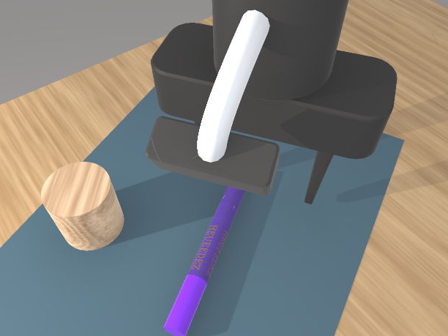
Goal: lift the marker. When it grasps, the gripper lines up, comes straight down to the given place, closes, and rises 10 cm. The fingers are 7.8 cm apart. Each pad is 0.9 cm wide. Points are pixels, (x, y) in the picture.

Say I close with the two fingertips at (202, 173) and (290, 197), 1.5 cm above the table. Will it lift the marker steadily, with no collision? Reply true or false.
false
